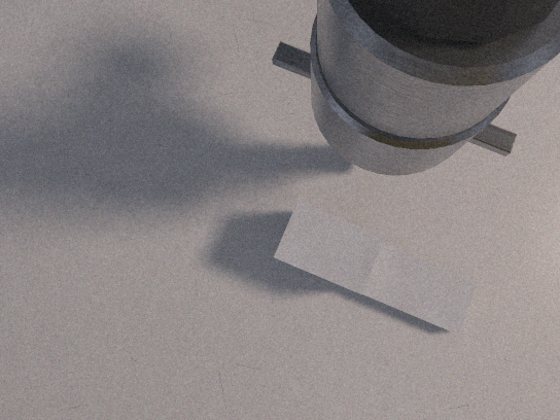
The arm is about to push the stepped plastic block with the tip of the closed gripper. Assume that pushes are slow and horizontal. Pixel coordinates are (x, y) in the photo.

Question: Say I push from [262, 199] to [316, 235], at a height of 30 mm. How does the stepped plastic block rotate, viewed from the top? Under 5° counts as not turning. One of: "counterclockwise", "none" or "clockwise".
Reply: none
